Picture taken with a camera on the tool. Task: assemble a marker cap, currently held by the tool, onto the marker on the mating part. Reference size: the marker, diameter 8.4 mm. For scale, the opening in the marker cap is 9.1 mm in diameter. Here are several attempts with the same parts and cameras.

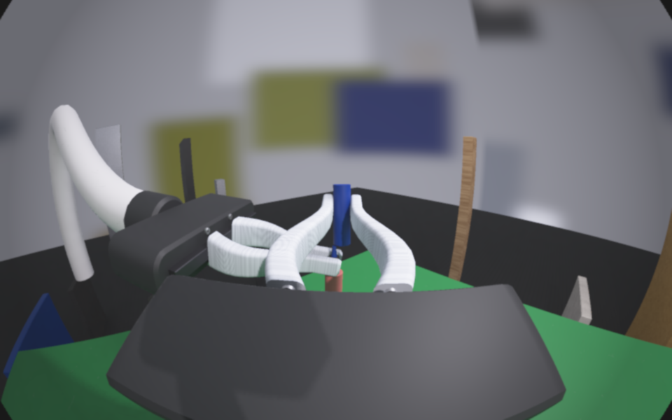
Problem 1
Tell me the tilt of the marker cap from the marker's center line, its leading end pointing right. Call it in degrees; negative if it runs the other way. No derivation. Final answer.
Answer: 2
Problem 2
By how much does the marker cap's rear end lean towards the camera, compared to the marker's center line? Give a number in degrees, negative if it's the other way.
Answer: -5
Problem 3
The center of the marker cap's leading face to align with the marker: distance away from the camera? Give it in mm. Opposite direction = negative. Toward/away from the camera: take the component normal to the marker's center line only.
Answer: -2.6
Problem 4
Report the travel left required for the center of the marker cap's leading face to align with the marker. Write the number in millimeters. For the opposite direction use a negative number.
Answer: 5.1
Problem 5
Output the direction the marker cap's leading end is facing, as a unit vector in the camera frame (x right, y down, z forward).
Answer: [0.01, 0.99, 0.17]
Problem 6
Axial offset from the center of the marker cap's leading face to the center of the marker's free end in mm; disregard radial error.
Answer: 0.7 mm

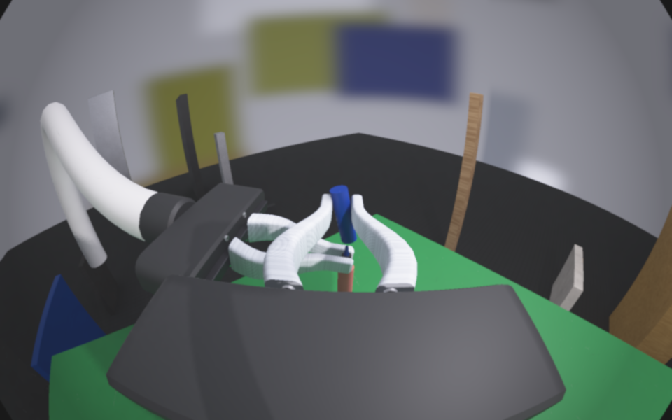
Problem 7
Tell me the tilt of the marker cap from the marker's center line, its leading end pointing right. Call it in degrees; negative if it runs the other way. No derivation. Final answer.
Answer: 12
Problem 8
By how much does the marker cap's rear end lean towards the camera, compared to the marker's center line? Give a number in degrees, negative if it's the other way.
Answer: 2
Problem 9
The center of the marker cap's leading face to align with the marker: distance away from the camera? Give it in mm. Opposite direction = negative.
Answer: -1.3
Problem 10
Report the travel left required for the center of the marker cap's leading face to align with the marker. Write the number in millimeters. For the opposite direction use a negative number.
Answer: 1.3
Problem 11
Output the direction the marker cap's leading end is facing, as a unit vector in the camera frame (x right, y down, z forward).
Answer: [0.20, 0.86, 0.48]
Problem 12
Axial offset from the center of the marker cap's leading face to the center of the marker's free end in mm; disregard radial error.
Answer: 5.7 mm

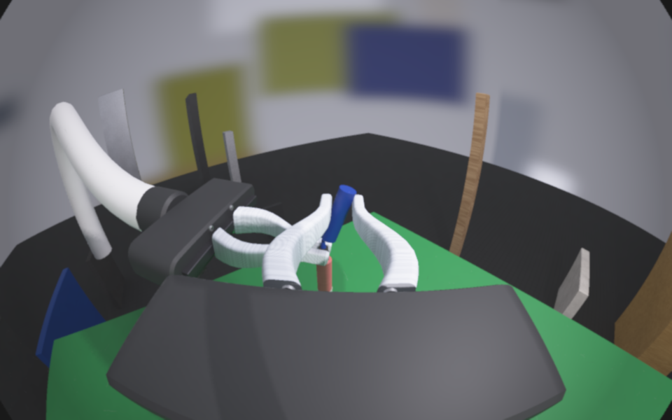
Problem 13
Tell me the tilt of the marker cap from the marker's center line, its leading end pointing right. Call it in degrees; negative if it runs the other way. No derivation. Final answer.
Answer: -19
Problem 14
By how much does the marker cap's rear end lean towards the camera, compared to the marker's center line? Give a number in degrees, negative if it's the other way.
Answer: 1
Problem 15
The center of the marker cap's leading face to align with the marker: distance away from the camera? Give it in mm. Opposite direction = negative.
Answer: 6.6
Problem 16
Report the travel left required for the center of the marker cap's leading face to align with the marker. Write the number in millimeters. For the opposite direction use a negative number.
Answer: 3.9
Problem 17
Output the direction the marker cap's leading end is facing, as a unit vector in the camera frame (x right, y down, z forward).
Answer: [-0.33, 0.83, 0.46]
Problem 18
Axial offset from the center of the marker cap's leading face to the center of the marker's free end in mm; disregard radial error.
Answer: 5.4 mm

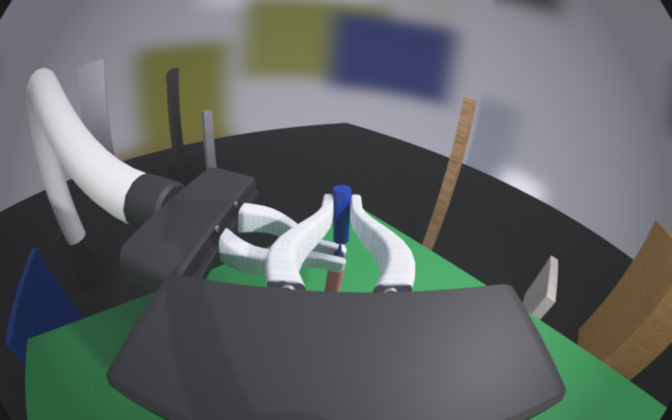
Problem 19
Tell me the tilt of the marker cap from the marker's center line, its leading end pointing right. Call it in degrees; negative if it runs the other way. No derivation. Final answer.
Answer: 7
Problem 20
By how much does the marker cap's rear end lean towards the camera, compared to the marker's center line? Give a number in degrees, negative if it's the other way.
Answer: -2
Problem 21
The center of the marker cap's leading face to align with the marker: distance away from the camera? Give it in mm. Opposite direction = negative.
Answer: -2.0
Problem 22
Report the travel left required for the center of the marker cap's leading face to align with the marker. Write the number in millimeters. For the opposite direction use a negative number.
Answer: -0.3
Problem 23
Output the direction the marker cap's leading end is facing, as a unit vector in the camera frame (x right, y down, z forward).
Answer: [-0.01, 0.88, 0.48]
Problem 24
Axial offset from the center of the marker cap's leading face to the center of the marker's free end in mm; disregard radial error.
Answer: 3.6 mm

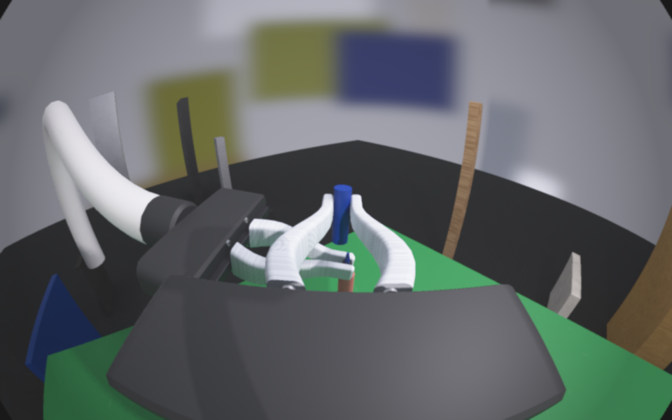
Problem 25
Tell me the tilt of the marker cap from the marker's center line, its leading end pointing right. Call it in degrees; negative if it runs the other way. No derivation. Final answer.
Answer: -1
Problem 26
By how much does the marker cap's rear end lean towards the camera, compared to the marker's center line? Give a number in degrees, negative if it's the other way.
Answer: -2
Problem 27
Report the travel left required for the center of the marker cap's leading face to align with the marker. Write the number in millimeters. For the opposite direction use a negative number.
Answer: -6.6
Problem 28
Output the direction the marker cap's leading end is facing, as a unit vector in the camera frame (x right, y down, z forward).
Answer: [-0.05, 0.90, 0.42]
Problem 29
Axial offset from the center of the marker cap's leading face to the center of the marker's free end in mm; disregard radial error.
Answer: 10.7 mm

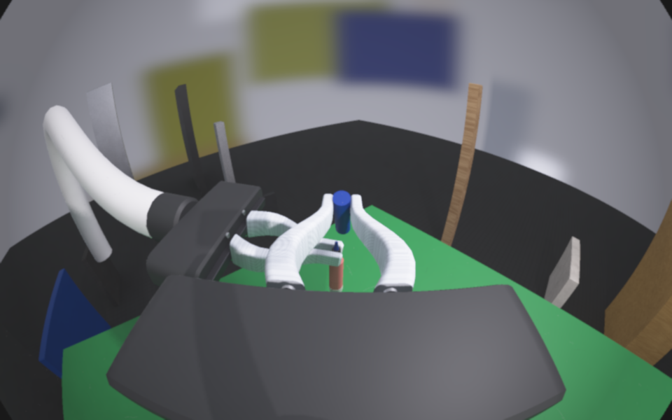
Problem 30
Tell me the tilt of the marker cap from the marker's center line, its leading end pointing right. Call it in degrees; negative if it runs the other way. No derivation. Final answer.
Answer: 3
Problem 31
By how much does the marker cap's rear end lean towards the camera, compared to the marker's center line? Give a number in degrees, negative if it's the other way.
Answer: 26
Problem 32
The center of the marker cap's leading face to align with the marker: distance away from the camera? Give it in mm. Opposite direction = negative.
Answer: 0.1
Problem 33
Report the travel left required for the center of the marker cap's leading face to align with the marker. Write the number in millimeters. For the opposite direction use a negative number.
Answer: 4.9
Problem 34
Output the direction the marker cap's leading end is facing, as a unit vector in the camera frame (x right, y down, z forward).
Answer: [0.05, 0.53, 0.85]
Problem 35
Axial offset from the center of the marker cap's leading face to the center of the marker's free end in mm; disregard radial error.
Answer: 14.1 mm

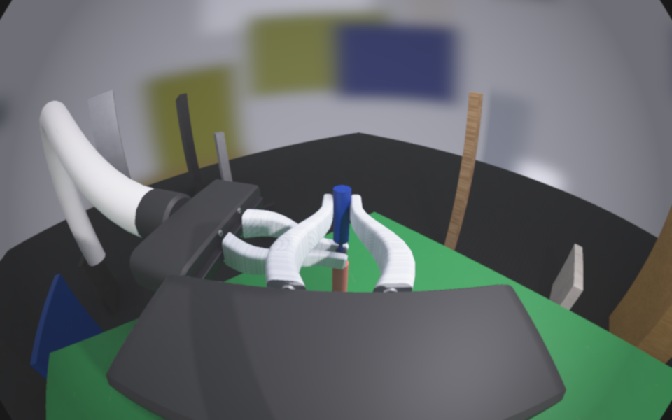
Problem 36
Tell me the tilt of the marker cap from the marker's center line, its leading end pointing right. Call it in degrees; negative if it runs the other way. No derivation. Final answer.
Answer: 0
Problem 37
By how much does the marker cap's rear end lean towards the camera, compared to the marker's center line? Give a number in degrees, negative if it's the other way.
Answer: 0
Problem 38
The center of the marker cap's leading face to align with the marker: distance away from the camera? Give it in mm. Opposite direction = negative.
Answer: 0.0
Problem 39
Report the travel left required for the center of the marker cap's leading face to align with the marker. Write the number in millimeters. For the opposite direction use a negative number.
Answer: 0.0
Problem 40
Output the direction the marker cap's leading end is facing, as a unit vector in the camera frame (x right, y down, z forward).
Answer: [-0.01, 0.88, 0.48]
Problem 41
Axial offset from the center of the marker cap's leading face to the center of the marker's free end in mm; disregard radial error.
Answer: 1.6 mm
